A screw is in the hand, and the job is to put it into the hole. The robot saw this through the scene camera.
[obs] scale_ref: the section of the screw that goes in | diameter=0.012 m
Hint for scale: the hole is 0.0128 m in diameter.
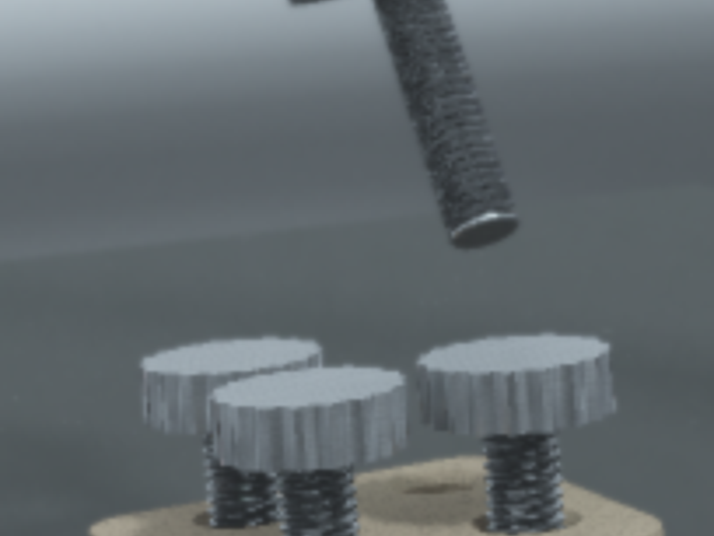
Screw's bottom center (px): (485, 234)
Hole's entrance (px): (436, 481)
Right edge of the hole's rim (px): (476, 478)
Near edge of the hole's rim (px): (436, 490)
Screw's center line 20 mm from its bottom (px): (449, 124)
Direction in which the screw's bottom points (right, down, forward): [0.26, 0.90, -0.36]
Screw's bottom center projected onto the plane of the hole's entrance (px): (504, 476)
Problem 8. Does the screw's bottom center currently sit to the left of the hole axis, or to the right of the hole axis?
Right
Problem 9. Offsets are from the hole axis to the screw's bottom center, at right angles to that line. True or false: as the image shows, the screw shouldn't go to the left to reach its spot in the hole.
False
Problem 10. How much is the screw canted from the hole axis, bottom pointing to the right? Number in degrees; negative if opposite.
12
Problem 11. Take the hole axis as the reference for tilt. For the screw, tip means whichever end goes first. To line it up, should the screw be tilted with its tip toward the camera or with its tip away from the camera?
Tilt it 30° with its tip away from the camera.
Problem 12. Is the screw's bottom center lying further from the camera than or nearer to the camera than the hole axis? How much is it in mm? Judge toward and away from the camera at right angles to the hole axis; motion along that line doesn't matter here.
Unclear from this view: probably between 4 mm nearer and 7 mm further. A closer look or another angle would help.
